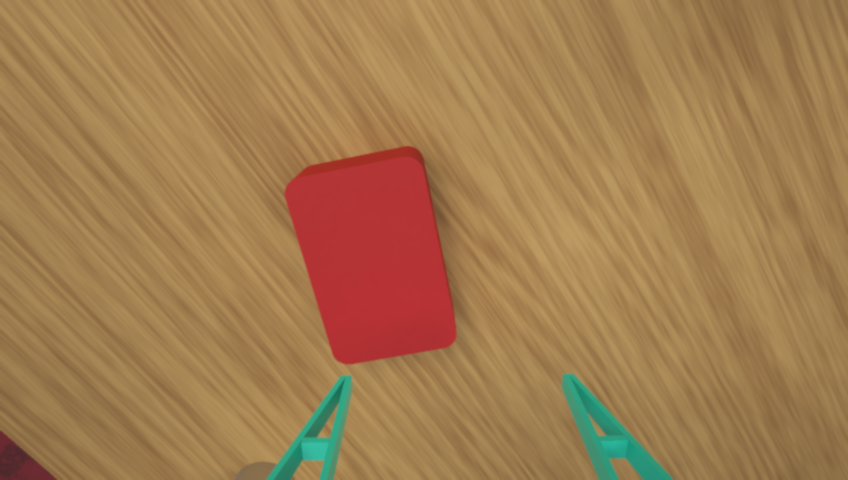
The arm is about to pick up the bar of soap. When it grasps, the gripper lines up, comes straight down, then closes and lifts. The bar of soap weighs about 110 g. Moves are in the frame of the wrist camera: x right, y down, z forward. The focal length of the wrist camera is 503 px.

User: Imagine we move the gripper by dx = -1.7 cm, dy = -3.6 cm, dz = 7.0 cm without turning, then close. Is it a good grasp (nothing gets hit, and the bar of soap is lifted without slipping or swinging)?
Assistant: No.

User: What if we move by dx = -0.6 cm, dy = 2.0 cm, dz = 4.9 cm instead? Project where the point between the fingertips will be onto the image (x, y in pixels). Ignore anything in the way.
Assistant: (435, 397)
